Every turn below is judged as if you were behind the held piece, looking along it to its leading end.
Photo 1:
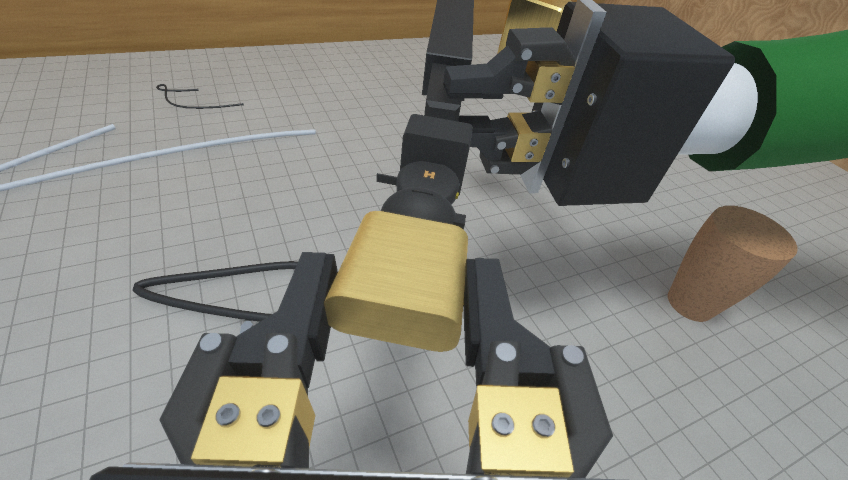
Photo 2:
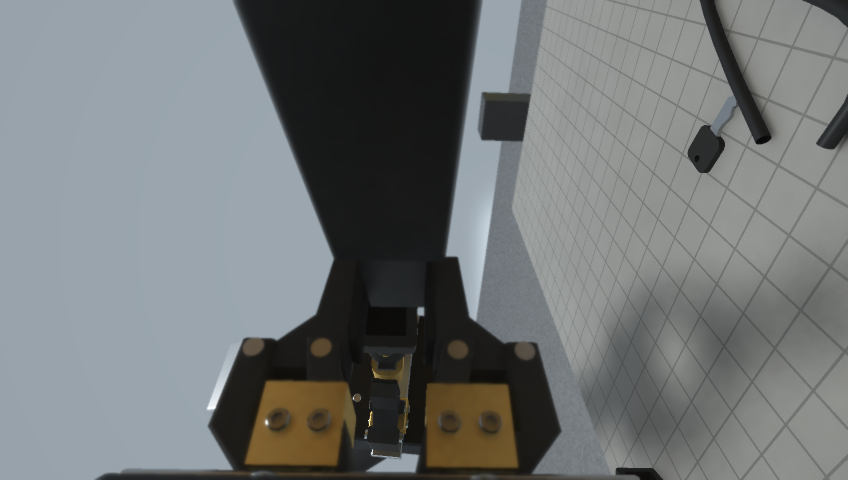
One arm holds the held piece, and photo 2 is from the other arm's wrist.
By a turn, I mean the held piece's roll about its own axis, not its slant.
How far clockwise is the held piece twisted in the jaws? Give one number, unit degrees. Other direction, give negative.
+5
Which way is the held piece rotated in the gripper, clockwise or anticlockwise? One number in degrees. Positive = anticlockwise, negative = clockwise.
-5
